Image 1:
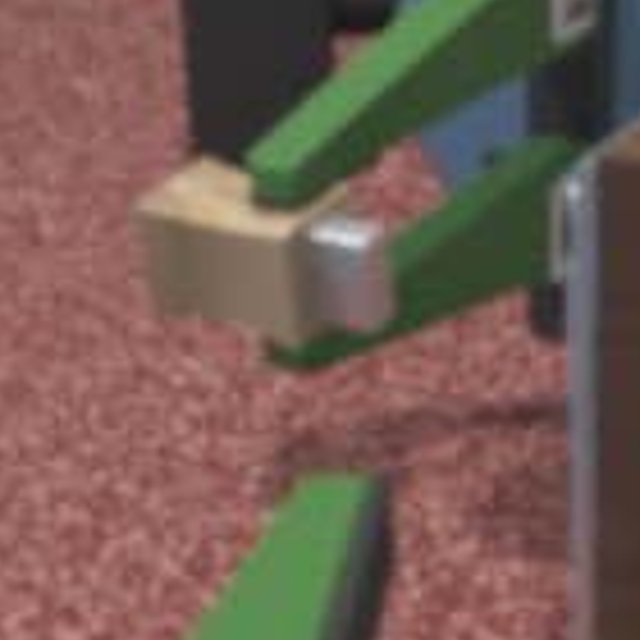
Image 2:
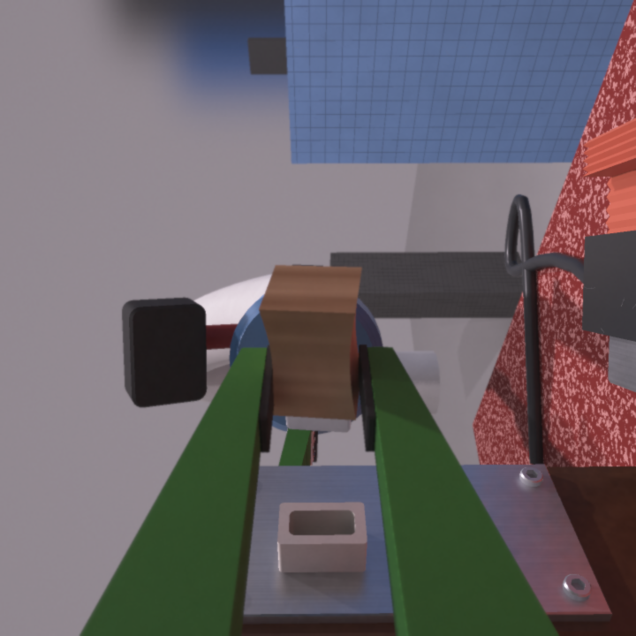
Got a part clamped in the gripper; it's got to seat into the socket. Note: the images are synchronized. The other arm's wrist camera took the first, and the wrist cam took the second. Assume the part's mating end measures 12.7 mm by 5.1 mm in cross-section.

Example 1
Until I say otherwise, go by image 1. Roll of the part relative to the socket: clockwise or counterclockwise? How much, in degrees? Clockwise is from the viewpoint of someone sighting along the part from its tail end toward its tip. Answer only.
Clockwise, 7.7 deg

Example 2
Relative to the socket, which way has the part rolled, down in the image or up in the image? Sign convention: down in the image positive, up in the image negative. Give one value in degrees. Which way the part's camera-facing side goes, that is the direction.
7.7

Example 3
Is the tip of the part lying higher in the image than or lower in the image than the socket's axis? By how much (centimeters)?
Lower, 0.04 cm

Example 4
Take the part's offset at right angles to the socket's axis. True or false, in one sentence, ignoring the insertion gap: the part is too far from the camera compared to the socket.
False, it is not too far from the camera.

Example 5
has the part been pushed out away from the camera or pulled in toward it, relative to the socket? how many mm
pulled in toward the camera, 2.1 mm

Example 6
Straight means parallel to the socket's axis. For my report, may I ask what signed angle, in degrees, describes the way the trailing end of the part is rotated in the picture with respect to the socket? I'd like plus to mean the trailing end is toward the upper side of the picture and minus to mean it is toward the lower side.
+3.3°

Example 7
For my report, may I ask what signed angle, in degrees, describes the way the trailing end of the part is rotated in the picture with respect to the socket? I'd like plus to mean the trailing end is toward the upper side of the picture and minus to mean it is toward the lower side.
+3.3°

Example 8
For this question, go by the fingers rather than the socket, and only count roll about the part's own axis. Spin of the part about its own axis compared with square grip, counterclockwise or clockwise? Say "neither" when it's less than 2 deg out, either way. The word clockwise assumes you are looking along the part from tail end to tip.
Clockwise

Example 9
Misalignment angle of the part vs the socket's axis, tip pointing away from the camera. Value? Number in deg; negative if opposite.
-2.2

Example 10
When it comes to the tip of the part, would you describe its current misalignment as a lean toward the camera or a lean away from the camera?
Toward
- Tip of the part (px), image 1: (379,280)
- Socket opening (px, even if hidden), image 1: (588,310)
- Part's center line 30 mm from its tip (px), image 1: (186,237)
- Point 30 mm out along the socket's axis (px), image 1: (363,274)
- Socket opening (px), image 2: (322,522)
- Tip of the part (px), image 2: (319,422)
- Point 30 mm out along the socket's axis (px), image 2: (322,415)
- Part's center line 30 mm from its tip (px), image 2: (313,294)
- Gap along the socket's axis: 2.66 cm
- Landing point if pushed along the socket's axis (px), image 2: (319,515)
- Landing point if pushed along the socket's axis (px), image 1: (581,313)

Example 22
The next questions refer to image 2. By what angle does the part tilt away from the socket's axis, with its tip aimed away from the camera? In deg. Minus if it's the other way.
3.4

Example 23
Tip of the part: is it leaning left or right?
Right.

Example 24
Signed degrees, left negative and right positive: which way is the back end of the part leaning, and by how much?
-2.0°
